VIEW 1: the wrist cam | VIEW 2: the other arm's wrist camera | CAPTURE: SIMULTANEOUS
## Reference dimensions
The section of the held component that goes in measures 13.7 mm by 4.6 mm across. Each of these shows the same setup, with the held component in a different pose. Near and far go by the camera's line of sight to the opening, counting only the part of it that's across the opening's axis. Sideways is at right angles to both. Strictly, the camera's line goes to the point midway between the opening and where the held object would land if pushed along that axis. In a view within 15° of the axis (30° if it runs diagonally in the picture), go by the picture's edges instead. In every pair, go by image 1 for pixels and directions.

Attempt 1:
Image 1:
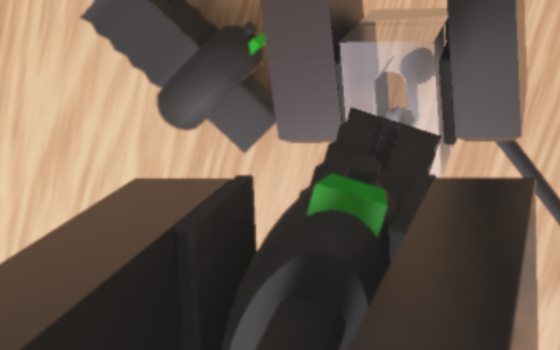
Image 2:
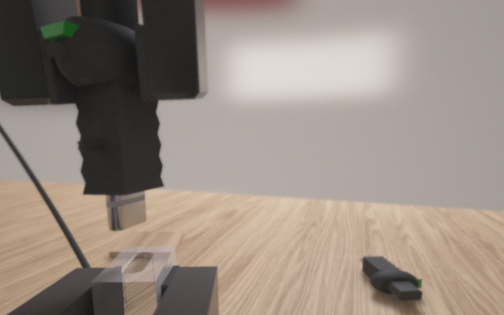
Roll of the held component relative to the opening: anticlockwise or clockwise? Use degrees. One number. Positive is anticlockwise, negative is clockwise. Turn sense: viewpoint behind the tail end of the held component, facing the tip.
-20.1
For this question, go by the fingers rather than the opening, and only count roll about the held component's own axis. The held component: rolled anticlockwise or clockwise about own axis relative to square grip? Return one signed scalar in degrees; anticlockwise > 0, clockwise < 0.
-19.9
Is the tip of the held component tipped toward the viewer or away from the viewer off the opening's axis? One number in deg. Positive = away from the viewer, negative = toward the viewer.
-1.6
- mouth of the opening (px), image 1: [391, 112]
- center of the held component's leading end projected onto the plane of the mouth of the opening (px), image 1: [405, 119]

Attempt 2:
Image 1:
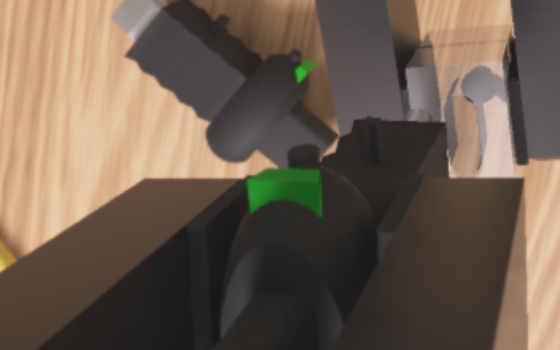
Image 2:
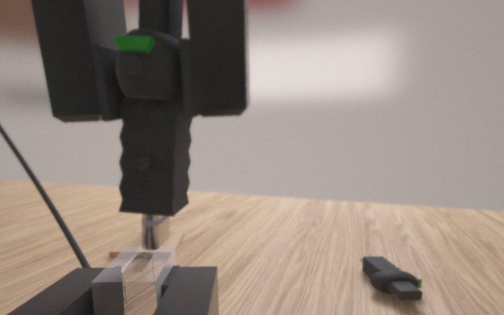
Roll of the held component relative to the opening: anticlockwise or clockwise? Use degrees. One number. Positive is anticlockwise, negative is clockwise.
-4.1
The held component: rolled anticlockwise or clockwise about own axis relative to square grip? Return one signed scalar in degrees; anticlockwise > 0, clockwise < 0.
+0.1
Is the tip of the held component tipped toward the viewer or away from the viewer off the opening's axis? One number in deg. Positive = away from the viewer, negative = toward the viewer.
-3.2
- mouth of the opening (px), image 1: [462, 136]
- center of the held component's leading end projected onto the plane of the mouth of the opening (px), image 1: [427, 132]

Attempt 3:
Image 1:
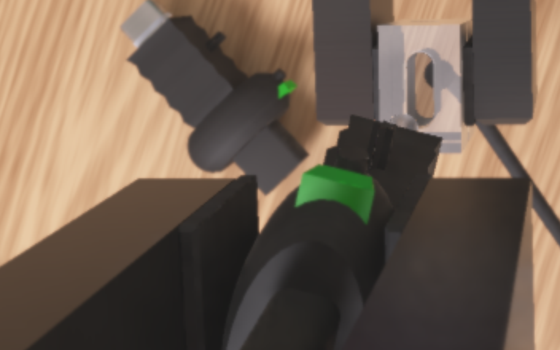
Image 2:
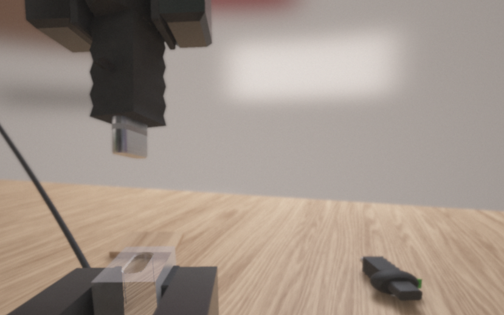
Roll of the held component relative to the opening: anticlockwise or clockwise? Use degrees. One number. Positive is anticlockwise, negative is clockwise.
-15.5
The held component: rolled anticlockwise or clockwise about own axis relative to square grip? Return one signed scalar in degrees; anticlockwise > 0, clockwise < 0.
-15.5
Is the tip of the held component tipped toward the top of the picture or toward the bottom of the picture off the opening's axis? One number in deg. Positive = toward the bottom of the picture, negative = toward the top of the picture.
-11.8
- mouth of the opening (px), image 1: [419, 89]
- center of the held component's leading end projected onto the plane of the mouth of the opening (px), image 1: [429, 119]

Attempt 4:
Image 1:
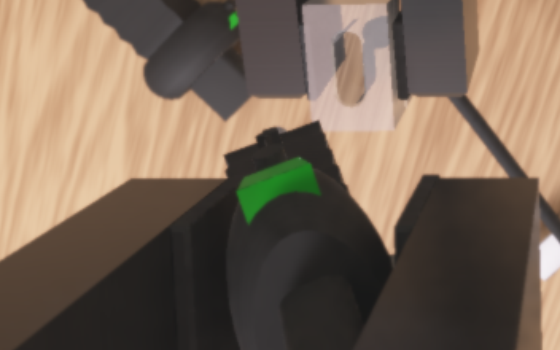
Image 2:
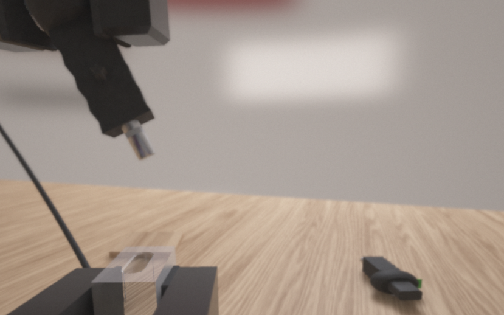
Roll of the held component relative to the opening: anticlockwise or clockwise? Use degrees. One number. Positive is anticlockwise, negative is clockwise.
+12.5
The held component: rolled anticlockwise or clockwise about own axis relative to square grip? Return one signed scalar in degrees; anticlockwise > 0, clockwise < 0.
+12.8
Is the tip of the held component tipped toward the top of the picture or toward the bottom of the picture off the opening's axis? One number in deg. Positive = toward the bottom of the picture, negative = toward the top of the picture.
+1.8
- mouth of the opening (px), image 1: [348, 68]
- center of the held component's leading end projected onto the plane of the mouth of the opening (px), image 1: [335, 99]
